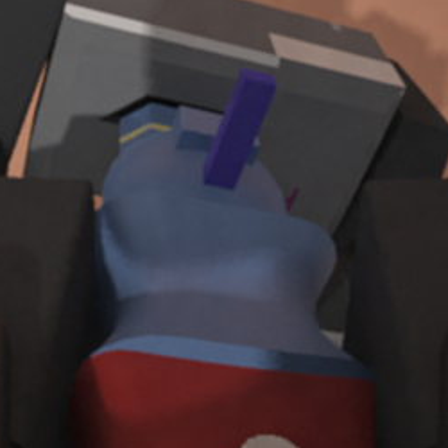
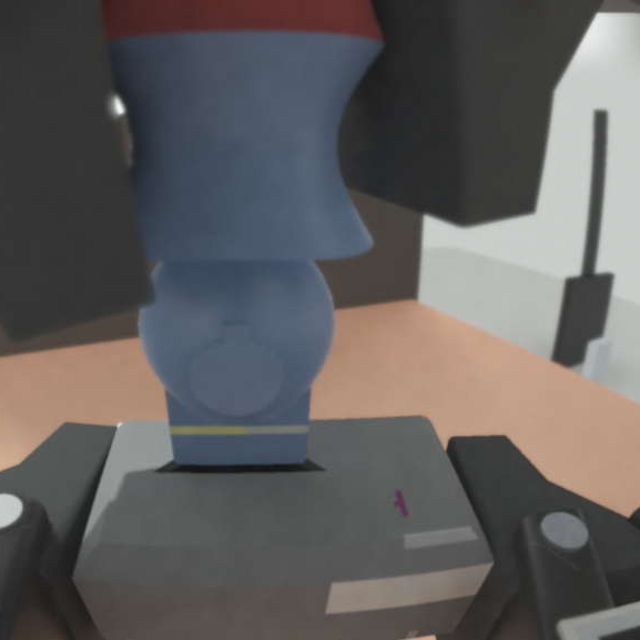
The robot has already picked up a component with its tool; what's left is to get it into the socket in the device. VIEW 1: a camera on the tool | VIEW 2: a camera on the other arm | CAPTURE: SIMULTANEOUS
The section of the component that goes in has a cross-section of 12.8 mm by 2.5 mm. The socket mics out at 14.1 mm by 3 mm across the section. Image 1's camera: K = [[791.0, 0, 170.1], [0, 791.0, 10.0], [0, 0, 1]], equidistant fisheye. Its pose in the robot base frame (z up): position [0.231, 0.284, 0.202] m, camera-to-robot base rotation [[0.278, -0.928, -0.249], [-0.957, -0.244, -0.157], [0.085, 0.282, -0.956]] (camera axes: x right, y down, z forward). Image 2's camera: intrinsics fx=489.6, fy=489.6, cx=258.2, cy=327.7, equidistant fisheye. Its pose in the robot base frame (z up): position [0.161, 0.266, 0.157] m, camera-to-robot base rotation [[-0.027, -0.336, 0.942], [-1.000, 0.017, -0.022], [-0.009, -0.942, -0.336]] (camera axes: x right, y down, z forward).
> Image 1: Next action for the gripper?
It's lined up and straight, so slide it straight in.
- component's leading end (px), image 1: [184, 120]
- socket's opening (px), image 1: [183, 121]
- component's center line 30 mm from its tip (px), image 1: [213, 341]
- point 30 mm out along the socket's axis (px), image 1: [211, 342]
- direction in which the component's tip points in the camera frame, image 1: [-0.05, -0.41, 0.91]
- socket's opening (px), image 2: [239, 458]
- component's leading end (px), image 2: [239, 456]
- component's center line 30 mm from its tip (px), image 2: [234, 134]
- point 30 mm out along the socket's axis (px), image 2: [233, 137]
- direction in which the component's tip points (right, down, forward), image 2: [0.00, 0.89, 0.46]
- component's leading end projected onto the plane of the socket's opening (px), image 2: [239, 457]
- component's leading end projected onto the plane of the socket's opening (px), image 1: [184, 120]
